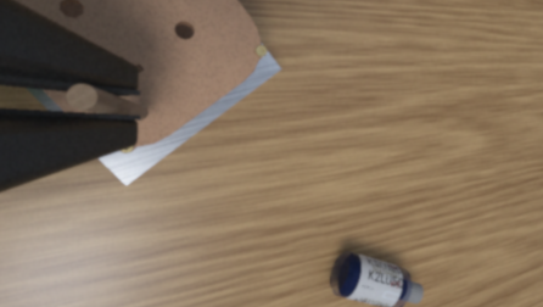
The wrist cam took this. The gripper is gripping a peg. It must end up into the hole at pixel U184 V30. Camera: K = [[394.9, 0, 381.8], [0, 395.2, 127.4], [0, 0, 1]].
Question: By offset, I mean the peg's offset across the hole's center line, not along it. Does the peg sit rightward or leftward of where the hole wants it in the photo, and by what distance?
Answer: Leftward, 14 mm
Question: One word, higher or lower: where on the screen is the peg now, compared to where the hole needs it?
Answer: lower
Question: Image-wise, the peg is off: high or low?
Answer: Low
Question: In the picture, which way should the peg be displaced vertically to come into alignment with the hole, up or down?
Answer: Up
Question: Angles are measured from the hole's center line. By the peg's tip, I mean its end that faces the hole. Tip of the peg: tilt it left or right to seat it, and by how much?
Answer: Left by 9°
